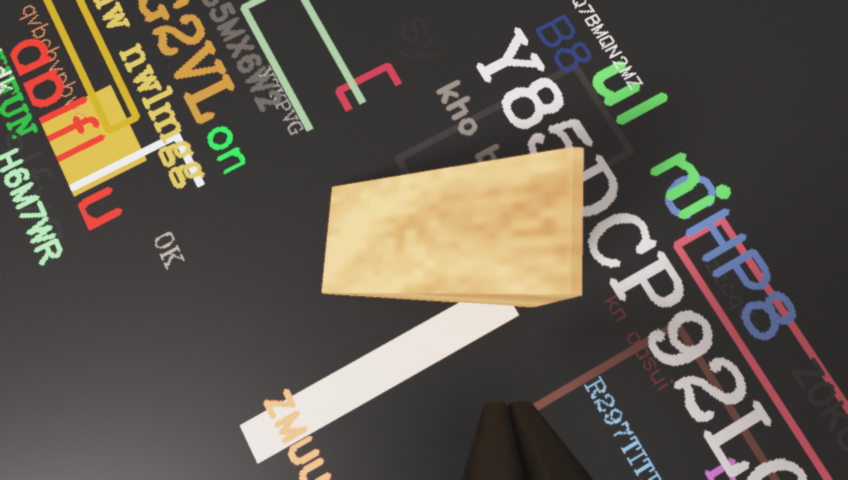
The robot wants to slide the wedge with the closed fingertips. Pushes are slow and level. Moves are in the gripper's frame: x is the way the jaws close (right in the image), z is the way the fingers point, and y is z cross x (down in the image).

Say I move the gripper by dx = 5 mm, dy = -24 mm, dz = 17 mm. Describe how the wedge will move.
It slides, and turns counterclockwise by about 15° (seen from above).

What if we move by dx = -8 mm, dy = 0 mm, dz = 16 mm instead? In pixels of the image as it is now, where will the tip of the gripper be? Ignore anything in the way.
(463, 362)
